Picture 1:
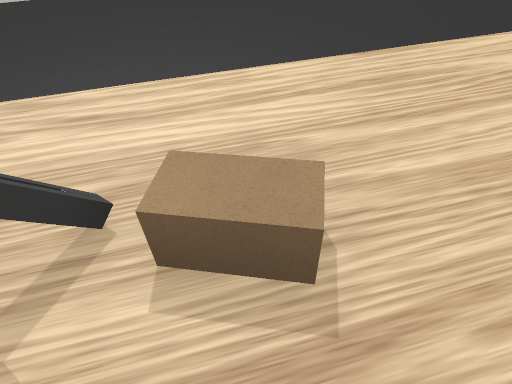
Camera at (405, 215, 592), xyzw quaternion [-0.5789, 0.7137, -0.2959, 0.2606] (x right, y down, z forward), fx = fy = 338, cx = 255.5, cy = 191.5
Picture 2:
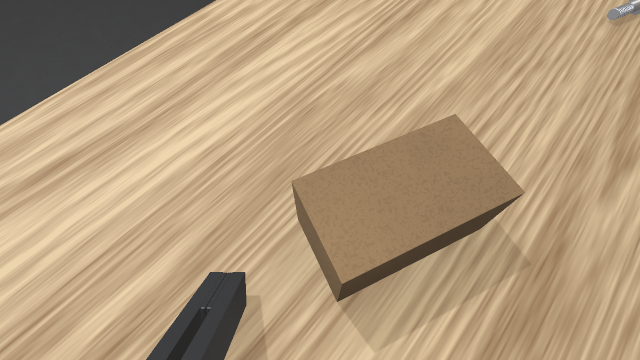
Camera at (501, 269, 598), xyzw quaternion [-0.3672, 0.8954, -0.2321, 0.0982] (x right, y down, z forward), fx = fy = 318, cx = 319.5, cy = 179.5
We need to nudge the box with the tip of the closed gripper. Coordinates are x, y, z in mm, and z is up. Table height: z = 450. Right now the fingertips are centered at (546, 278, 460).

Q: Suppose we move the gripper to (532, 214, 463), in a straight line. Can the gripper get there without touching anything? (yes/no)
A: no

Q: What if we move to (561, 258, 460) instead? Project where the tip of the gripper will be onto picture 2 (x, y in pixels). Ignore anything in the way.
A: (244, 231)

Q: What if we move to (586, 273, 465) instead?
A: (181, 213)

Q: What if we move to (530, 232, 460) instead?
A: (333, 238)
